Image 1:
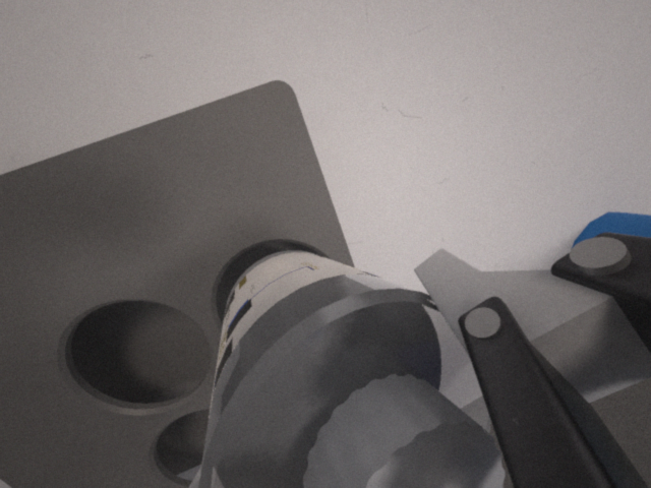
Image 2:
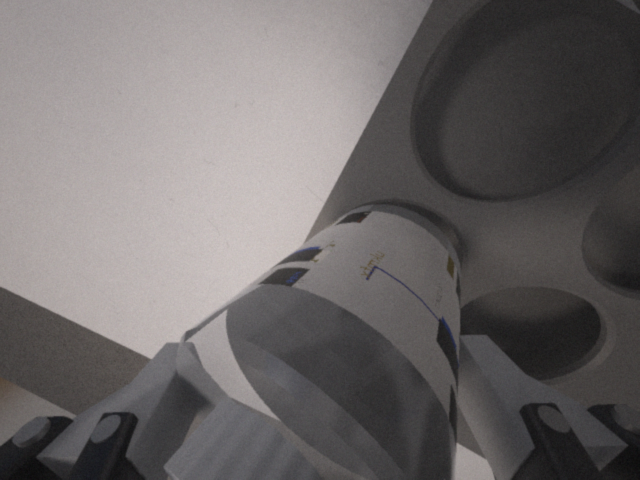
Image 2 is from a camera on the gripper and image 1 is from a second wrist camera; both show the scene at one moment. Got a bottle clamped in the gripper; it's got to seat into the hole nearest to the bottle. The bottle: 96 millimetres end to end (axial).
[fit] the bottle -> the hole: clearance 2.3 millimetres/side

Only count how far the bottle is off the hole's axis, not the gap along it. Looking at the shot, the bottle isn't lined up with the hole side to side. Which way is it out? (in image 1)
Right

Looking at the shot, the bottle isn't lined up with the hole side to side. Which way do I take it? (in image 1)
Left

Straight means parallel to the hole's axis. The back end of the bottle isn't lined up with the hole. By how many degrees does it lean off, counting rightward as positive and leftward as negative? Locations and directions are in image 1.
+11°

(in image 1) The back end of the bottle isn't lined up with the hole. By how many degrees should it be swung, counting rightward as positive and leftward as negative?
-11°

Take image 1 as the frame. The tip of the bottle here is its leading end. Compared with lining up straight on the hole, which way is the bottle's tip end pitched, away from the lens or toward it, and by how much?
Away from the lens, 11°

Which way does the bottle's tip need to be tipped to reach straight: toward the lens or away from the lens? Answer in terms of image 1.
Toward the lens, by 11°.
